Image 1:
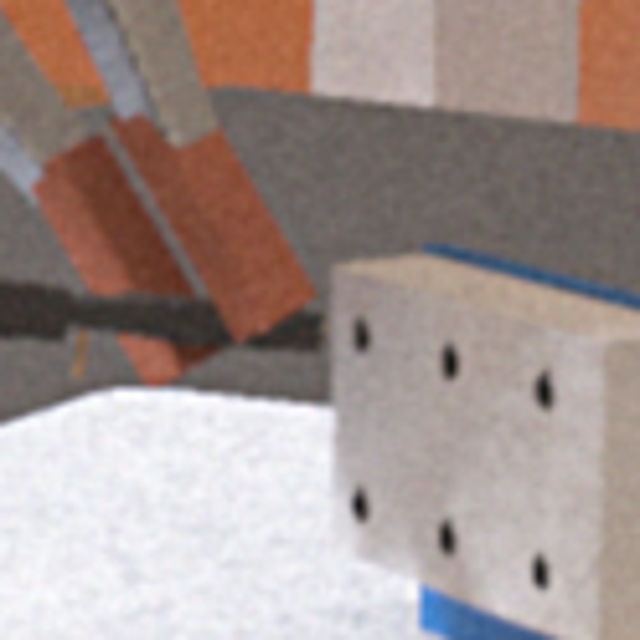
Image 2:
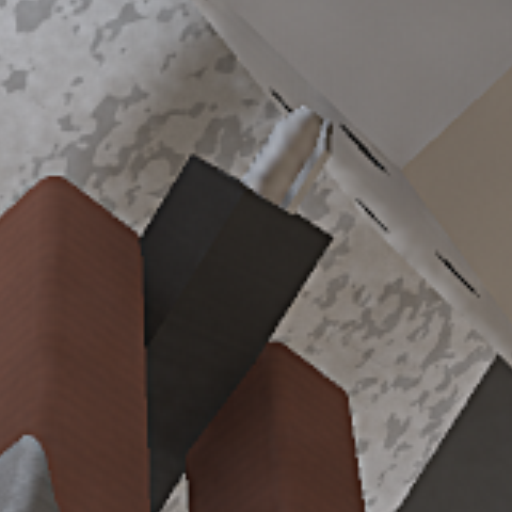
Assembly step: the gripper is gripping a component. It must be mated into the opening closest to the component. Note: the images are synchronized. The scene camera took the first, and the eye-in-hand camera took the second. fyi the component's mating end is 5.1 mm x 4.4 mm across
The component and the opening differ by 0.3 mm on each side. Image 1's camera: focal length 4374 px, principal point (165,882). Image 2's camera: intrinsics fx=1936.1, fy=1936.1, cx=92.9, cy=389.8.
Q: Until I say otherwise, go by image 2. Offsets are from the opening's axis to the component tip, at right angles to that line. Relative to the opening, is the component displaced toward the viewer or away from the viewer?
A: Toward the viewer
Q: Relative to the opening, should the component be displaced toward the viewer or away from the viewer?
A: Away from the viewer
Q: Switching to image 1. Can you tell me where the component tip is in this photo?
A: (328,329)
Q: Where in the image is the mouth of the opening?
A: (361,336)
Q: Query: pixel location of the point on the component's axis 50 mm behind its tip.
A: (78,313)
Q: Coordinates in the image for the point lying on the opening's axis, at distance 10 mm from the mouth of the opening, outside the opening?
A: (304,342)
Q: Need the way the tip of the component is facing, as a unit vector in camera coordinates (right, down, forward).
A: [0.75, -0.04, 0.66]
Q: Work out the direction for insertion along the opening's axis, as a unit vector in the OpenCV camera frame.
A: [0.87, -0.16, 0.46]
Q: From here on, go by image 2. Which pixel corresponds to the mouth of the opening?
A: (361,147)
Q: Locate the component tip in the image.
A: (315,113)
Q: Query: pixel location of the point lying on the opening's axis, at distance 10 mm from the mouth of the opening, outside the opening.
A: (269,233)
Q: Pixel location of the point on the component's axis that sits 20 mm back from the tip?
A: (179,332)
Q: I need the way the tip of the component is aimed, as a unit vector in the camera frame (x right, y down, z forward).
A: [0.52, -0.84, -0.17]
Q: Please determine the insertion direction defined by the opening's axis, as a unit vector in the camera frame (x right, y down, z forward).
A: [0.73, -0.68, -0.11]
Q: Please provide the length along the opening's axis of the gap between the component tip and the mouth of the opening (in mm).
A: 1.3 mm
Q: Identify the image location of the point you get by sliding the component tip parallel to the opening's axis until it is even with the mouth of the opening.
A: (328,102)
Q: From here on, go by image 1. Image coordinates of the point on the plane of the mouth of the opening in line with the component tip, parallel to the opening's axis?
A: (335,328)
